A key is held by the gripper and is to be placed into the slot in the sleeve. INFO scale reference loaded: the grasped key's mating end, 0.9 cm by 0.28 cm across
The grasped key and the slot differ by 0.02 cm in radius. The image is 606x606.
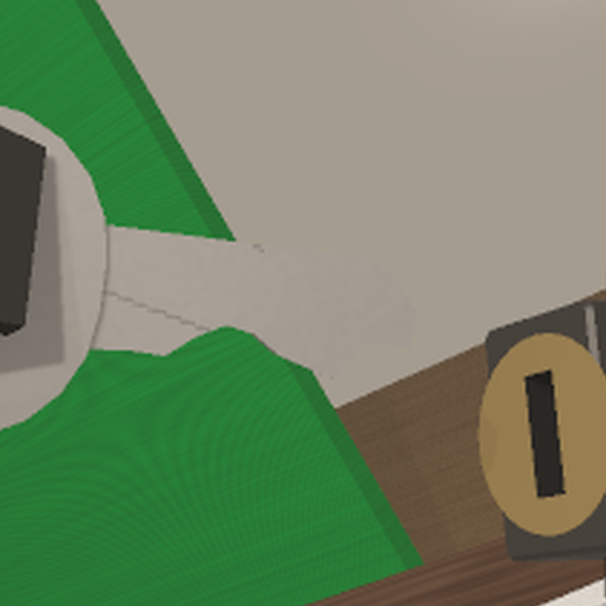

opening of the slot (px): x=544, y=434
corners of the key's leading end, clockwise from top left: x=406, y=308, x=416, y=310, x=410, y=347, x=400, y=345
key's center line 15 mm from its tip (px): x=199, y=300
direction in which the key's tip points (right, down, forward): [0.99, 0.13, -0.01]
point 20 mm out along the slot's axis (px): x=313, y=433
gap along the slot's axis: 12.2 mm
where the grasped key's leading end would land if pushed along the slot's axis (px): x=545, y=332

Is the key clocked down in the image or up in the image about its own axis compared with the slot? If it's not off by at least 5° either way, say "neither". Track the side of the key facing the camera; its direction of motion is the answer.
down

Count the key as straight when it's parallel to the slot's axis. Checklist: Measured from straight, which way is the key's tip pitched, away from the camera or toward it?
The tip is pitched 22° toward the camera.

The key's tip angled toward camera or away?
toward
